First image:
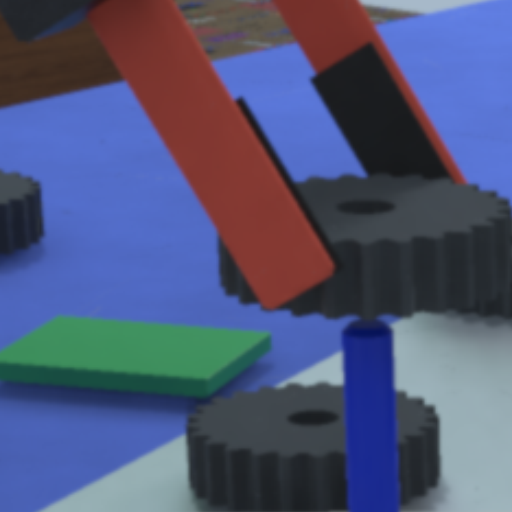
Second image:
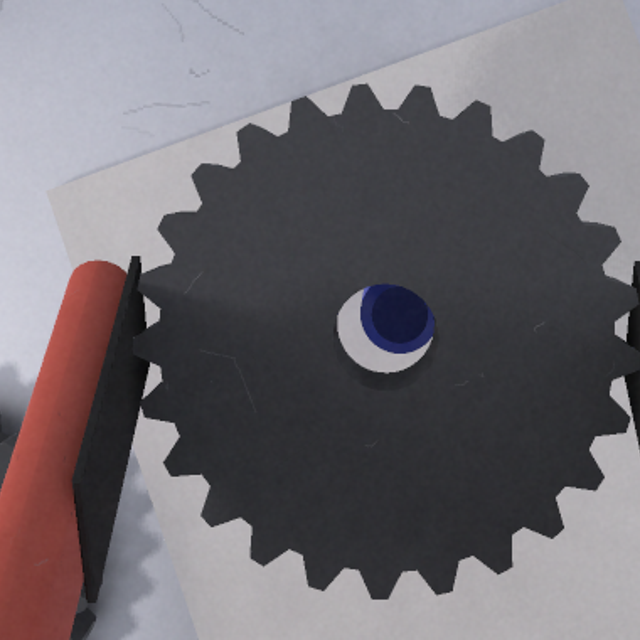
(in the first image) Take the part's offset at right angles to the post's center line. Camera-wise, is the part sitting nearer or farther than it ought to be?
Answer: farther
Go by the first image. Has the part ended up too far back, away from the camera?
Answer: Yes
